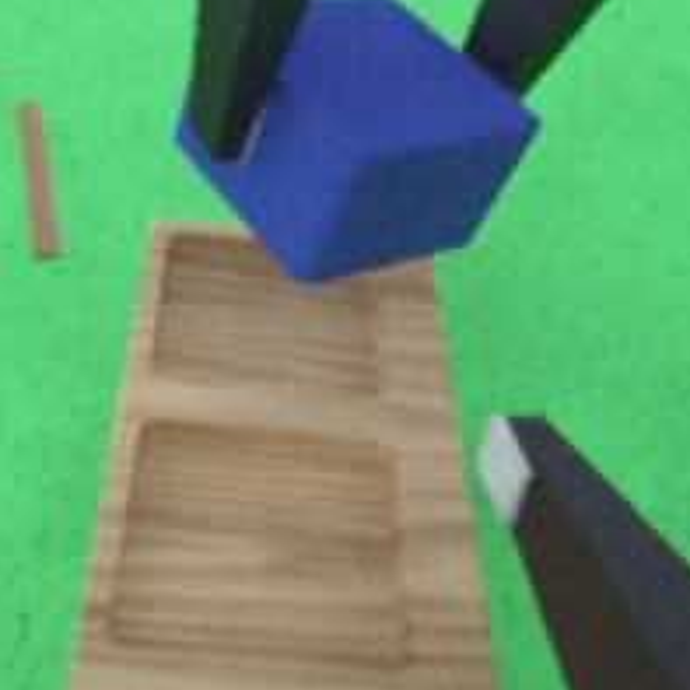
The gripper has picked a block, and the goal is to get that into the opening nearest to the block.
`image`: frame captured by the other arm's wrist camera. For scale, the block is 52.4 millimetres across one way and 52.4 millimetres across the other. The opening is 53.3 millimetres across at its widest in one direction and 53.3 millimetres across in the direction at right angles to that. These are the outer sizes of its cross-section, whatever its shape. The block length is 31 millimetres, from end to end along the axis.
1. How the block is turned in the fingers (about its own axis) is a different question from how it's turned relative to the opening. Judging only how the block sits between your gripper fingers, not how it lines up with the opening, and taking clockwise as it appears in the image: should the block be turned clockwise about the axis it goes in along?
Yes
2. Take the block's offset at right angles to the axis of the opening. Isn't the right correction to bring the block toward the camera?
Yes
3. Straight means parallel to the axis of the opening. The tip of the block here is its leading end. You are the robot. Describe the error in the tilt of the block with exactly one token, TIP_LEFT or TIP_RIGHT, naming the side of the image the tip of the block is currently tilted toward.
TIP_LEFT
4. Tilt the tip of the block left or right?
Right
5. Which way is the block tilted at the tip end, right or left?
Left
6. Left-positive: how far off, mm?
-7 mm
